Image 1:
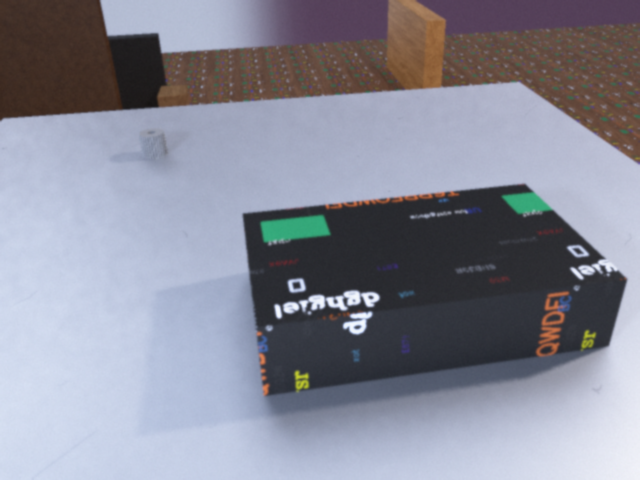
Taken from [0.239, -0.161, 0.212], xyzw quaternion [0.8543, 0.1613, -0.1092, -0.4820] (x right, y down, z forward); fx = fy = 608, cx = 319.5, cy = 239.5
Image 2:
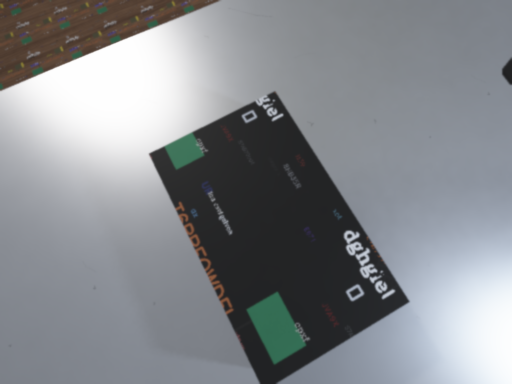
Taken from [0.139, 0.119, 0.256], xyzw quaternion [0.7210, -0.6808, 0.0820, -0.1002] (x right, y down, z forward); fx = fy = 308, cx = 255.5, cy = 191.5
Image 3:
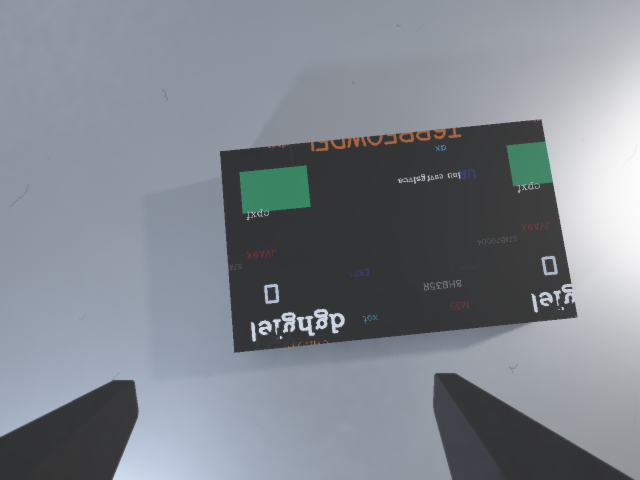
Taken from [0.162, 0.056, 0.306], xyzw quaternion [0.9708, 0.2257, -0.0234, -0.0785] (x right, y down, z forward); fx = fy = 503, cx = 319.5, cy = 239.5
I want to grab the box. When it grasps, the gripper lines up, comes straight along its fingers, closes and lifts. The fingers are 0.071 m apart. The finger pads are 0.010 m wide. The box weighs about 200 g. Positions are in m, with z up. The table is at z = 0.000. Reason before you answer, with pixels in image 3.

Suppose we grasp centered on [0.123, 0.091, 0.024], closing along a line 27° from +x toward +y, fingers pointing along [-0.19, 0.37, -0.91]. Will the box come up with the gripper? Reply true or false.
Open fingertips: [227, 237] and [352, 234]
Their height above the table: 0.024 m
Way in: a finger hits the box at [361, 252].
Answer: false
